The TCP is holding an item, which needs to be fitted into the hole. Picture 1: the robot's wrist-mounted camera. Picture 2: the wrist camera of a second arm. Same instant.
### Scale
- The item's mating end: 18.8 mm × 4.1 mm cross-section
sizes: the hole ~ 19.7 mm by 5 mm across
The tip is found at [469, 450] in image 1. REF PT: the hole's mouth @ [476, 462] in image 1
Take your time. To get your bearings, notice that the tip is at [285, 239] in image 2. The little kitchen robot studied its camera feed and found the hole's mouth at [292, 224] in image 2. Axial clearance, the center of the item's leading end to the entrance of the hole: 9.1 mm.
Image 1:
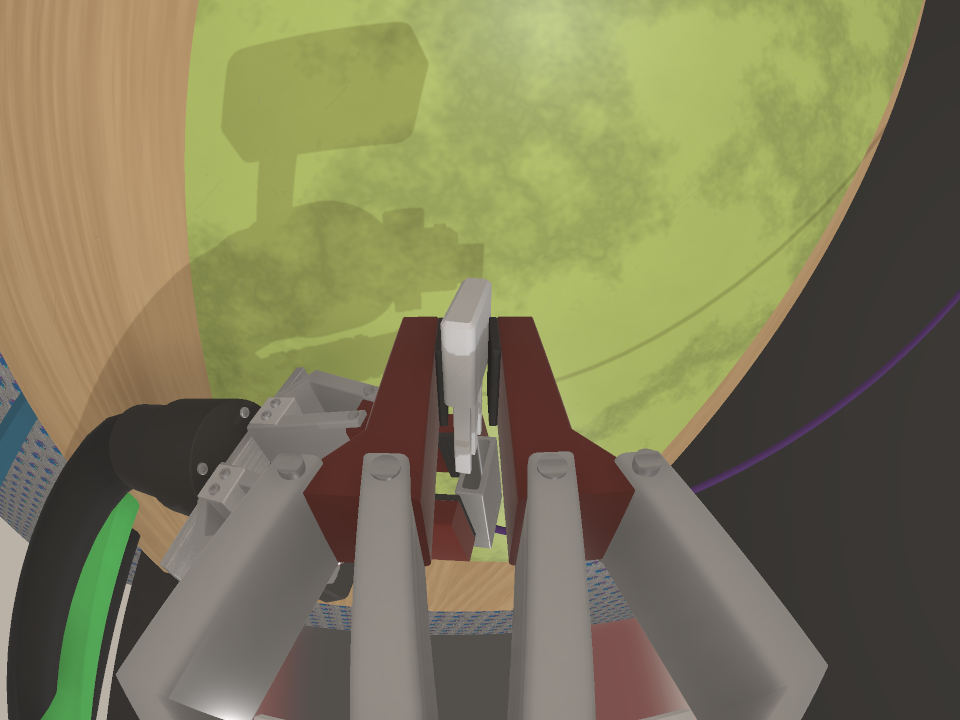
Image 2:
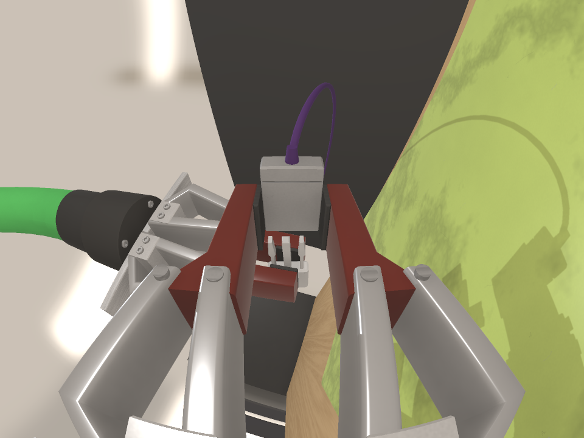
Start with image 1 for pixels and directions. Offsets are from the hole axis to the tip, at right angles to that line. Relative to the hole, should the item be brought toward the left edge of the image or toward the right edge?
It should be brought toward the right edge.
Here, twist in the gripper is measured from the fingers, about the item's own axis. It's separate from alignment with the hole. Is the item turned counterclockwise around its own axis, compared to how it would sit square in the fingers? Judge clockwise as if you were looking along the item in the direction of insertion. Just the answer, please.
no
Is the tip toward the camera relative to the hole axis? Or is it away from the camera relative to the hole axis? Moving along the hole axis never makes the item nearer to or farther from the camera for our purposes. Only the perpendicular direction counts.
toward
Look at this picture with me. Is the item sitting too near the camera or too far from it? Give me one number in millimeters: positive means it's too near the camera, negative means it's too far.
+2.5 mm
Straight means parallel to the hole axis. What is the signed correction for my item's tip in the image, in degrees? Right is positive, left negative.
6°
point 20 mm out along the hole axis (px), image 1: [469, 415]
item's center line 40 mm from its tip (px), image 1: [468, 328]
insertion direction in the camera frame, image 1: [0.09, 0.80, 0.59]
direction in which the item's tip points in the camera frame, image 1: [-0.01, 0.81, 0.58]
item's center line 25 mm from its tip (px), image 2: [288, 265]
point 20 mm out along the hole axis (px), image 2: [292, 252]
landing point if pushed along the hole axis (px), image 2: [285, 225]
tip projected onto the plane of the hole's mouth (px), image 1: [472, 470]
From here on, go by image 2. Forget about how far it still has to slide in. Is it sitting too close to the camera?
Yes
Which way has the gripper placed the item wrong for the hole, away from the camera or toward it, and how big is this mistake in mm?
Toward the camera, 0.6 mm.
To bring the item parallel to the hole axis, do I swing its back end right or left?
left
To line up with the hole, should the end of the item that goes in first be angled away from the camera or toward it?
away
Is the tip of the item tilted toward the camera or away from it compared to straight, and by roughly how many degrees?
Toward the camera, 6°
